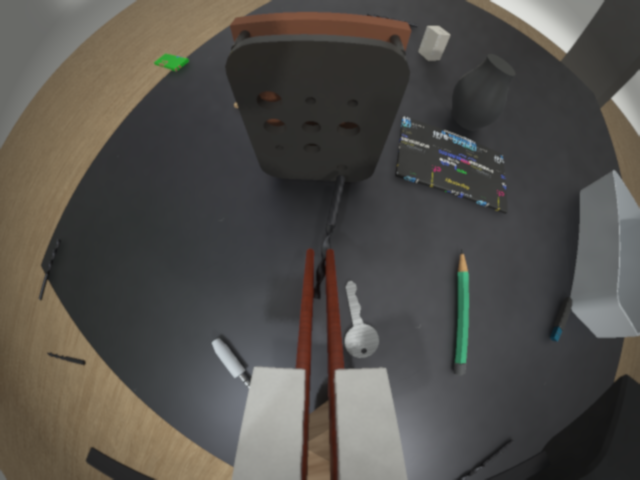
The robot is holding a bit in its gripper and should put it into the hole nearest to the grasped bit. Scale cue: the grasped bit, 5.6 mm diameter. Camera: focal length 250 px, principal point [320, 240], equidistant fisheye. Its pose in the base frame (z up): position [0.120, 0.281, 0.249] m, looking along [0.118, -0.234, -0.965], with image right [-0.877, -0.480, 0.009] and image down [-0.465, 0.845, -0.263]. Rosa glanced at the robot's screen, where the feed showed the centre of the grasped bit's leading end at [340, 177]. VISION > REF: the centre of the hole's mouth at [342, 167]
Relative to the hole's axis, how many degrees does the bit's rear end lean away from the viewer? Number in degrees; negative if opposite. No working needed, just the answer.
-3.8

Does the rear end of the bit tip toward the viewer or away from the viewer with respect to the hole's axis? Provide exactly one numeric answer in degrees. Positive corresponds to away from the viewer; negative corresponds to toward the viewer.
-3.8

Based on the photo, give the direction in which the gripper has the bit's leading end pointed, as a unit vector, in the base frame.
[0.29, -0.96, -0.05]

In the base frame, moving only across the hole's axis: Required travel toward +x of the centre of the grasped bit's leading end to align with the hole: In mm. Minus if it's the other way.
-0.7

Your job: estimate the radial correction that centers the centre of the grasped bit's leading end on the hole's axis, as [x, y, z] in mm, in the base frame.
[-0.7, -0.3, 0.0]

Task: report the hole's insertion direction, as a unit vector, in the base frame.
[0.43, -0.90, 0.00]

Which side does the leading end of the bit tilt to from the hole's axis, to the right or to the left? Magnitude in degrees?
8.3° right

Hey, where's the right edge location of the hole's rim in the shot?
[347, 167]

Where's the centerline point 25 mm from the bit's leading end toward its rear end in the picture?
[333, 211]

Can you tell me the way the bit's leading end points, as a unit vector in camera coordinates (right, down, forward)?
[0.20, -0.93, 0.31]

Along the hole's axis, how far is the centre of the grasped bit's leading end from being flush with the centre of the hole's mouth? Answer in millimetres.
7.5 mm

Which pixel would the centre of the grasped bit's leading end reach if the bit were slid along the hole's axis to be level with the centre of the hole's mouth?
[341, 167]

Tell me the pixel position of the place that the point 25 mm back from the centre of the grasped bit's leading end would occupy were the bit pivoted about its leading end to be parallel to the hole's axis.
[339, 213]

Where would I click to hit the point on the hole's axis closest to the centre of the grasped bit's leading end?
[342, 177]
